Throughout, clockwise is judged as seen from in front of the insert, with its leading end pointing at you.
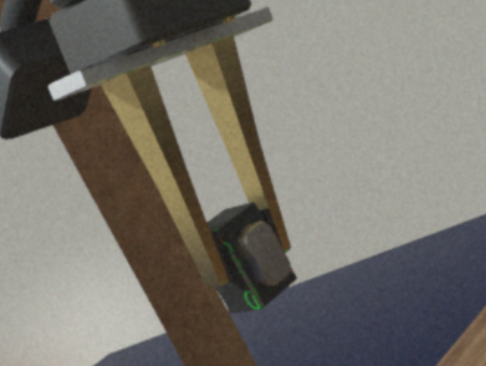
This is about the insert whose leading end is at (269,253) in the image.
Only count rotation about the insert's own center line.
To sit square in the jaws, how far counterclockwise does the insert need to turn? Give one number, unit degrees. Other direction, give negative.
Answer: -10.3
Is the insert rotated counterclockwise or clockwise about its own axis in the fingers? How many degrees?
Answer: counterclockwise, 10.3°
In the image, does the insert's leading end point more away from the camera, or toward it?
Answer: toward
